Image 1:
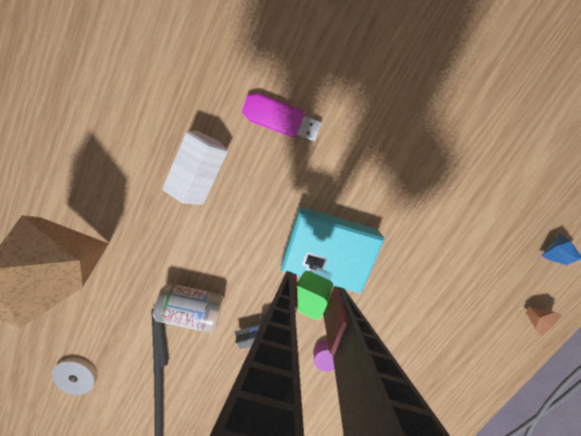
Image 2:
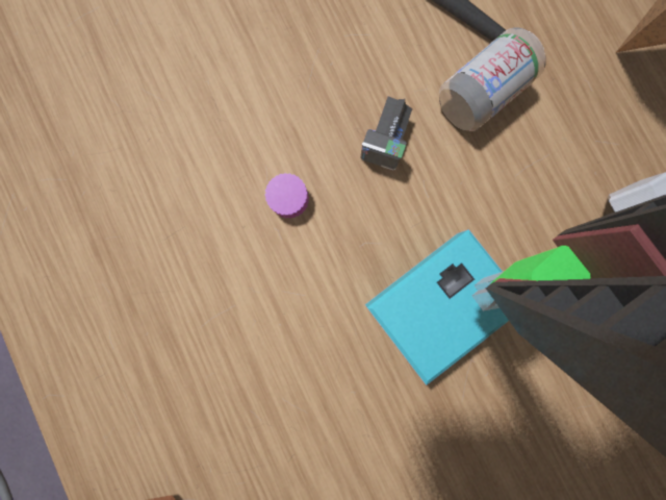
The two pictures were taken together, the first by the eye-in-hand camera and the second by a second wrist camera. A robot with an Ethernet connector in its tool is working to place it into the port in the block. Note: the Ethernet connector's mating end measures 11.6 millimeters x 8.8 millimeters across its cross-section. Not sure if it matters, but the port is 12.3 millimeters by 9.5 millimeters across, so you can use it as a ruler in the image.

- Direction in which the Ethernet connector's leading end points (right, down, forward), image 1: [0.28, -0.23, 0.93]
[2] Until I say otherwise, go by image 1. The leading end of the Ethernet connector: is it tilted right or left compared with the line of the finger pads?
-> Right
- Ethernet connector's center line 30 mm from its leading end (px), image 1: (309, 298)
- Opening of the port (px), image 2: (455, 280)
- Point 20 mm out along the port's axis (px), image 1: (317, 276)
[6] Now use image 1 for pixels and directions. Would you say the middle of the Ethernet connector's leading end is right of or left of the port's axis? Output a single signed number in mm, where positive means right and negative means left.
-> 2.6
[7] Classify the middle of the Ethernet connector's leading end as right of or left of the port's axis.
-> Right
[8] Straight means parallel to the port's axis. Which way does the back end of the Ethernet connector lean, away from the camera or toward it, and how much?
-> Toward the camera, 6 degrees.
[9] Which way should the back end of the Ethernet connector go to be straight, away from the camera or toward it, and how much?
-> Away from the camera, 6 degrees.
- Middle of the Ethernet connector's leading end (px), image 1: (321, 273)
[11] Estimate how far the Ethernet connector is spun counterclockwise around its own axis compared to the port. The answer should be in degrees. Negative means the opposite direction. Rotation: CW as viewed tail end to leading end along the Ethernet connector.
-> -2
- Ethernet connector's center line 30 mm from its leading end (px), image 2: (548, 279)
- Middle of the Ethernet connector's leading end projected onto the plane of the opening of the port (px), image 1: (317, 254)
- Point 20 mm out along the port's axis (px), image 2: (471, 281)
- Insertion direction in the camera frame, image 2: [0.02, 0.07, 1.00]
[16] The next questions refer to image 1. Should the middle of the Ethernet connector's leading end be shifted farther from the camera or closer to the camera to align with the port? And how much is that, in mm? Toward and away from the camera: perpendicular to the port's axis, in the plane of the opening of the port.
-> Farther, 4.8 mm
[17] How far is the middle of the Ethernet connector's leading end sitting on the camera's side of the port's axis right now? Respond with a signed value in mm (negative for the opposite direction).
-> 4.8
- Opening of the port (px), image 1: (315, 261)
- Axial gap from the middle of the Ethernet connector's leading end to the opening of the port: 26.9 mm
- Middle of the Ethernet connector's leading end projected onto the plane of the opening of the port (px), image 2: (463, 291)
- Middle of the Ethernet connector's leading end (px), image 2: (487, 294)
